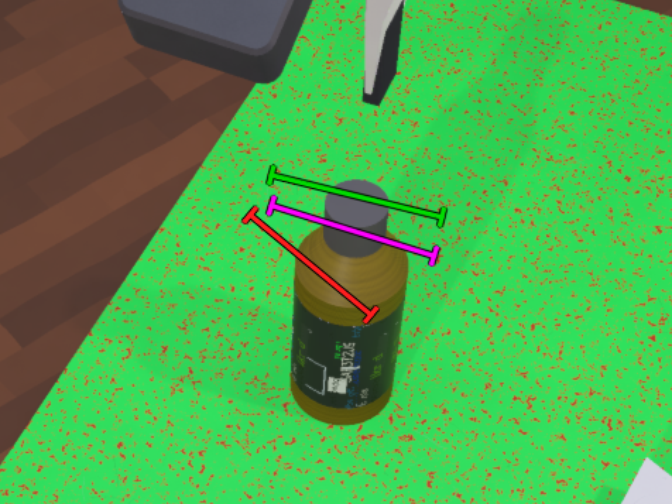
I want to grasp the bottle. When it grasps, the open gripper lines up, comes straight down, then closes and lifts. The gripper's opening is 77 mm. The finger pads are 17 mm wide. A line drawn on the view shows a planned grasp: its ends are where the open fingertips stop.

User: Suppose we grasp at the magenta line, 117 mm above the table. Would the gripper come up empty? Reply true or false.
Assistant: false
